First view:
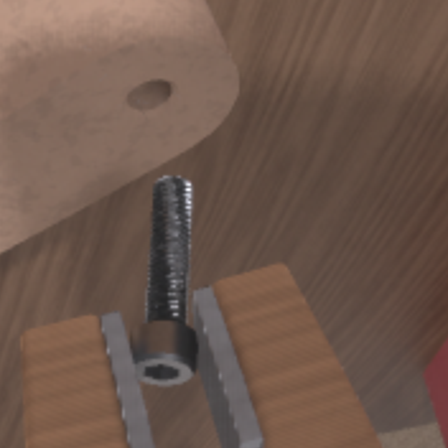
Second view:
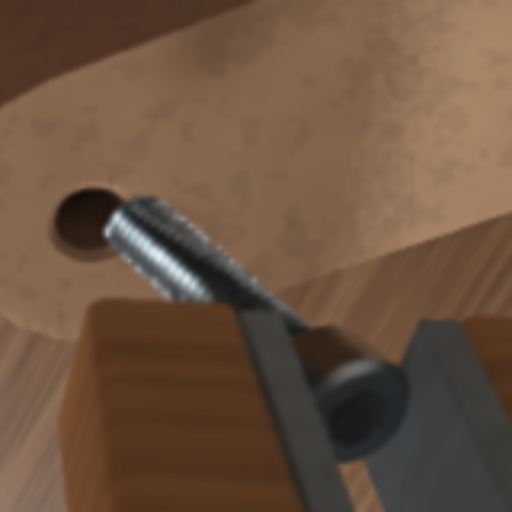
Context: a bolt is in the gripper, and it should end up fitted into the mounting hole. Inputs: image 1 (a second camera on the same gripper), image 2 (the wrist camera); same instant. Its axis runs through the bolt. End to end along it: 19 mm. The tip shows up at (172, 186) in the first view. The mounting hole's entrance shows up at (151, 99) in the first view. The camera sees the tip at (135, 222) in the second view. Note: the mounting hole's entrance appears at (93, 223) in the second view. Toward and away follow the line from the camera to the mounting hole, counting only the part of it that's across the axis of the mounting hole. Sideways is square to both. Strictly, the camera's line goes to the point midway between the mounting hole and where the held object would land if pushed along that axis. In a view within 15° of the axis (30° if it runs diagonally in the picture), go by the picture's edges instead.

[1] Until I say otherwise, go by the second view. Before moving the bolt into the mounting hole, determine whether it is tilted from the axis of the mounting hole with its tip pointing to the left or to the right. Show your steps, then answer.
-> Tip at (135, 222)
10 mm back along its center line: (238, 313)
If it were straight, that would be at (185, 309)
The difference has a component of 45.8 px to the right
At about 19.72 px/mm, that's 45.8 / 19.72 = 2.3 mm
Its tail end leans asin(2.3 / 10) = 13° that way, so its tip points to the left
So: left

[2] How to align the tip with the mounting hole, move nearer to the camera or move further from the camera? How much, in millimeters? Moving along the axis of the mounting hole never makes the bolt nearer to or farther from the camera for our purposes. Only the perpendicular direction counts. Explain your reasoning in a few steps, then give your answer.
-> The second view: tip at (135, 222), mounting hole at (93, 223)
The first view: tip at (172, 186), mounting hole at (151, 99)
Let g be the gap along the axis, d the offset away from the second view's camera, and s the offset to the right in the second view
s ≈ 2.2 mm
In the second view it looks 0.9 mm out along the axis: 0.51 g + 0.86 d - 0.02 s = 0.9
In the first view it looks 8.4 mm out along the axis: 0.81 g - 0.55 d + 0.23 s = 8.4
Solving: g = 7.5 mm, d = -3.3 mm
So: further, 3.3 mm

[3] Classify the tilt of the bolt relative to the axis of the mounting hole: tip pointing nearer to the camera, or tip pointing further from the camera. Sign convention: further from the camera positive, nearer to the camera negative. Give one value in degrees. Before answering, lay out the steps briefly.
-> Tip at (135, 222)
10 mm back along its center line: (238, 313)
If it were straight, that would be at (185, 309)
The difference has a component of 30.2 px further from the camera
At about 16.23 px/mm, that's 30.2 / 16.23 = 1.9 mm
Its tail end leans asin(1.9 / 10) = 11° that way, so its tip points nearer to the camera
So: -11

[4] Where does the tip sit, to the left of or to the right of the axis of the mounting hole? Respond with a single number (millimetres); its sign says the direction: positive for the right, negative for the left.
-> +2.2
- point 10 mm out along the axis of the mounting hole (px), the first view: (180, 183)
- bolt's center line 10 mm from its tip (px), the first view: (168, 277)
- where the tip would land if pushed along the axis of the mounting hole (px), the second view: (104, 167)
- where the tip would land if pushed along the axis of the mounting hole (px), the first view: (152, 124)

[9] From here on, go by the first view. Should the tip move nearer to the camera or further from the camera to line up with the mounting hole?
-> nearer

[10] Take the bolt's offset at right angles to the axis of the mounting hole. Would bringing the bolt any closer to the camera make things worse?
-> No
